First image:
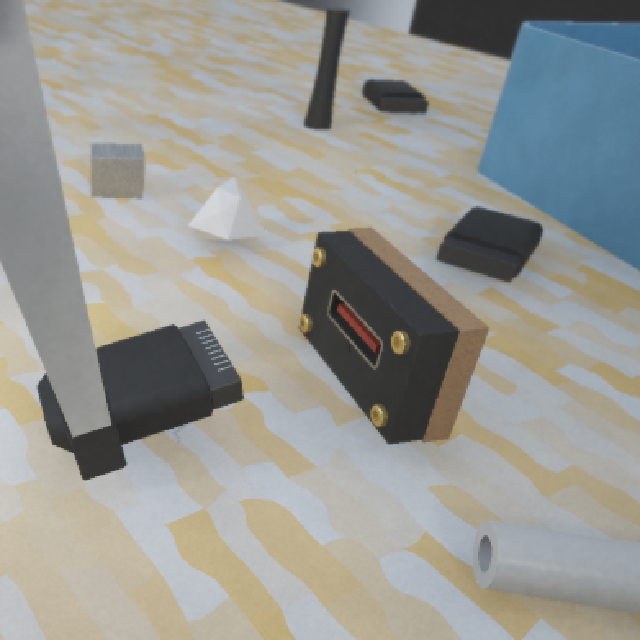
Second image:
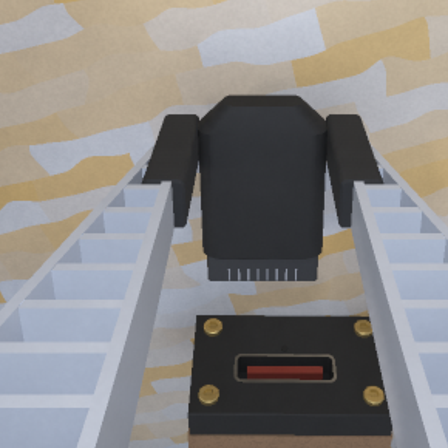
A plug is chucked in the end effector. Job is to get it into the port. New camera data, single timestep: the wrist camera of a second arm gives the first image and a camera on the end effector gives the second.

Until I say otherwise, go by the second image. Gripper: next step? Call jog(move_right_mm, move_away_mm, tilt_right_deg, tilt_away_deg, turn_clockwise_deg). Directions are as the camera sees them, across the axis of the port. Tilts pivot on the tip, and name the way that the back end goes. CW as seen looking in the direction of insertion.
jog(7.5, -0.1, 2, -14, 0)
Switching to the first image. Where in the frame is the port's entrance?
[353, 327]
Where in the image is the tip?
[223, 358]
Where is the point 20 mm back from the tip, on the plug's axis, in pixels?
[149, 381]
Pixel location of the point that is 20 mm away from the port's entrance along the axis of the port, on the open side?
[286, 333]
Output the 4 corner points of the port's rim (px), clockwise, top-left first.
[333, 290], [382, 343], [375, 367], [328, 313]
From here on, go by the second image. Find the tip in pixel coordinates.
[262, 273]
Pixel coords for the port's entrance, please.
[285, 367]
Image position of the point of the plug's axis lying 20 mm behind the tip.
[262, 205]
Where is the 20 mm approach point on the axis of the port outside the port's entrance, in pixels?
[288, 325]
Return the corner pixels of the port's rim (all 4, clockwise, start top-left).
[237, 356], [331, 357], [334, 379], [236, 379]
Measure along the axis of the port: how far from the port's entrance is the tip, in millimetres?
40.6 mm
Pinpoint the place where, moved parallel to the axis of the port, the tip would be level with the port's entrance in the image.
[259, 366]
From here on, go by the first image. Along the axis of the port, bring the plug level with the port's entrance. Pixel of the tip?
[366, 343]
